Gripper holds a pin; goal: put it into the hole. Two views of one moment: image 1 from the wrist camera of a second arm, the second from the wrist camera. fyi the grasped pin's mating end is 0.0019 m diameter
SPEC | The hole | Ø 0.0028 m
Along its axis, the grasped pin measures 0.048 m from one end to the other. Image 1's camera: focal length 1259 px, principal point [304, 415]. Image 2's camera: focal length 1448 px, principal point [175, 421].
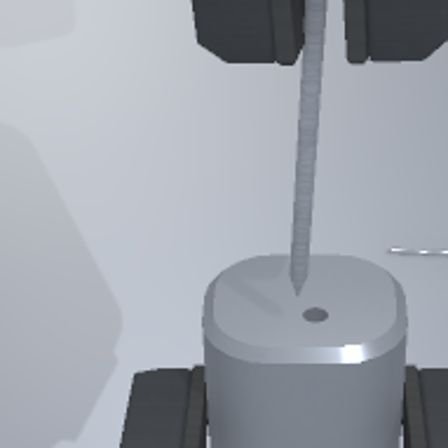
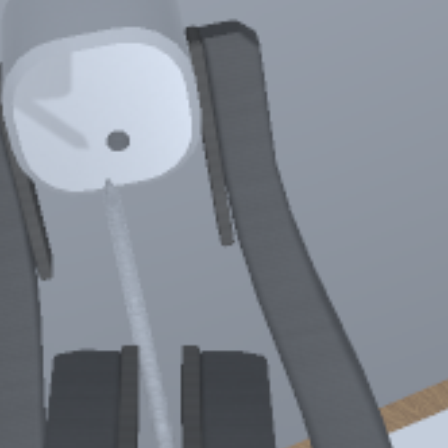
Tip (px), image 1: [297, 295]
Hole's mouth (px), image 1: [315, 315]
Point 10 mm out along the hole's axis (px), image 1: [316, 236]
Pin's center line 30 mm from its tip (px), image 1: [313, 39]
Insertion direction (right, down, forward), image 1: [0.00, 0.77, 0.64]
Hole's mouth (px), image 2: [118, 141]
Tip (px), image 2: [107, 179]
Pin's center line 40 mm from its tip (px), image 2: [161, 421]
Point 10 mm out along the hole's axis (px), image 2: [123, 184]
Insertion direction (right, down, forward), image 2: [-0.09, -0.64, 0.76]
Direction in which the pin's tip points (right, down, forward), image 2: [-0.16, -0.71, 0.69]
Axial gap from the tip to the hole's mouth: 4.1 mm
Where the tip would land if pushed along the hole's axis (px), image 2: [105, 161]
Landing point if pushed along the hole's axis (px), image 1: [297, 327]
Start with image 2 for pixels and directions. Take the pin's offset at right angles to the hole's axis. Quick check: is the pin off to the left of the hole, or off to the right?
It's off to the left.
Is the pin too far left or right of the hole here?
left
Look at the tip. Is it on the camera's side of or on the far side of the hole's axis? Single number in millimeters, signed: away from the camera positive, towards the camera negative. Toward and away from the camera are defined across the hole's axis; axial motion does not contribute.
2.5
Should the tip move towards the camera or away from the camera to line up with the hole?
Towards
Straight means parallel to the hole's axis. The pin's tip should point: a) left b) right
b
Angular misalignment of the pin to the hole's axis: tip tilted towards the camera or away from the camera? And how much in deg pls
Towards, 6 degrees
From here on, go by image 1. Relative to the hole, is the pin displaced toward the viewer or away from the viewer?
Toward the viewer
